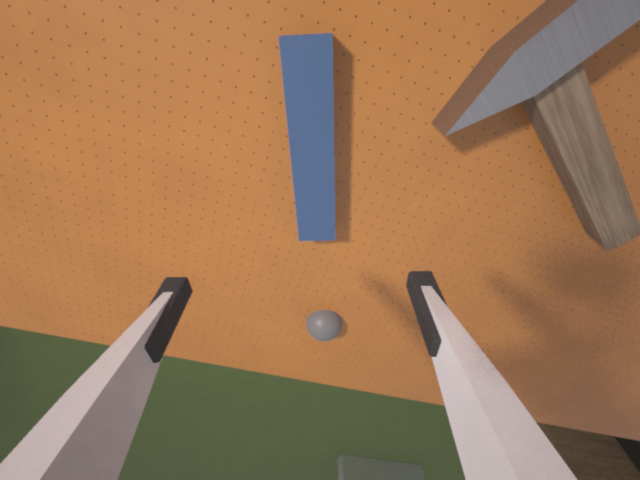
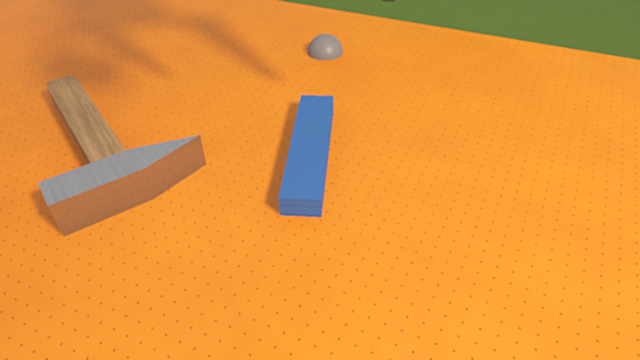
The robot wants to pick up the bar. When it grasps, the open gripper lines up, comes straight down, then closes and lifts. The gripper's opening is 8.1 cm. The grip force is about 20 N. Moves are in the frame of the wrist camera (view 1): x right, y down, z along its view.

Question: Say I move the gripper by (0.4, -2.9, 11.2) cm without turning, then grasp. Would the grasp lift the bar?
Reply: Yes

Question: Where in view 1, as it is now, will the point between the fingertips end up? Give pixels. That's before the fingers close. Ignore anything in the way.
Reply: (315, 222)
